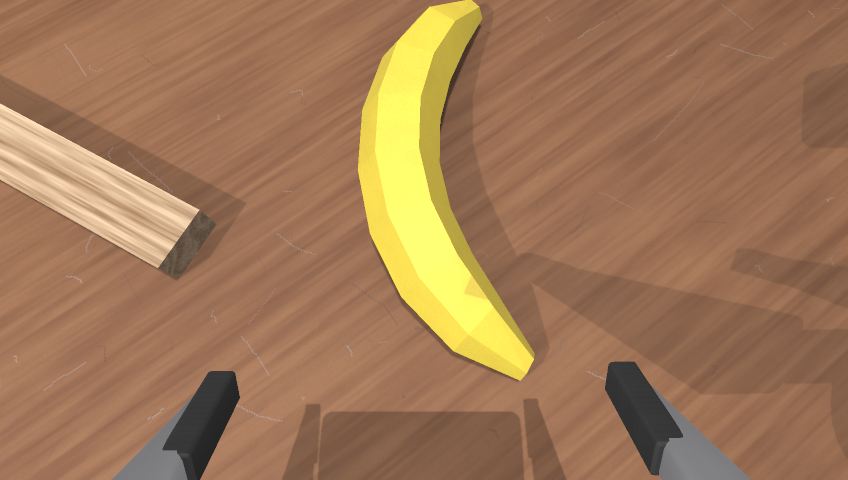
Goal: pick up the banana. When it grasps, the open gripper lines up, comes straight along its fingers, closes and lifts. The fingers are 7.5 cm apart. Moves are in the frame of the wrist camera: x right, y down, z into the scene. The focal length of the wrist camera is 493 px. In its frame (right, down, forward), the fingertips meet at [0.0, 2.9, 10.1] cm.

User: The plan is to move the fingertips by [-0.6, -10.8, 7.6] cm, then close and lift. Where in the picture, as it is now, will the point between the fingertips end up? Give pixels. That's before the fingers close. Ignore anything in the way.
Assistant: [407, 18]

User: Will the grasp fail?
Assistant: Yes.

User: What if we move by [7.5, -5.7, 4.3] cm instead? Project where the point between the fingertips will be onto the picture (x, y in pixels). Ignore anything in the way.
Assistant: [680, 143]

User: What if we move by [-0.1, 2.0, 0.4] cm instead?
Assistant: [416, 471]

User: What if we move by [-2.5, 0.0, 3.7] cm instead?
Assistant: [334, 341]
